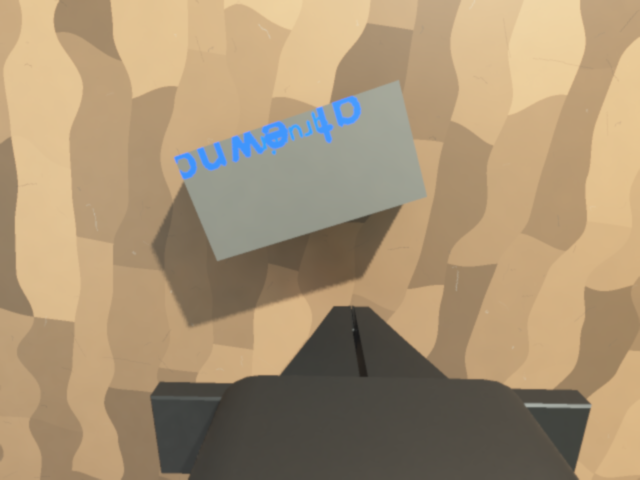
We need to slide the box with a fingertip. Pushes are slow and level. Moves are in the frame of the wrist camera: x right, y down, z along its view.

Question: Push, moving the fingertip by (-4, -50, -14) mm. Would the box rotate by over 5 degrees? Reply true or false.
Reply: true

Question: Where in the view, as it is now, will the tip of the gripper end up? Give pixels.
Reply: (344, 184)

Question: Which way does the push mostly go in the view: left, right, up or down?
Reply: up

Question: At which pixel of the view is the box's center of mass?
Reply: (303, 173)

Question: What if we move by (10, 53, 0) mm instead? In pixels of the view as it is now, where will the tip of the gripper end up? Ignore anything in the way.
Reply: (375, 451)

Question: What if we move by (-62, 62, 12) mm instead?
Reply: (203, 456)

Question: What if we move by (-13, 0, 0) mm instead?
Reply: (318, 316)
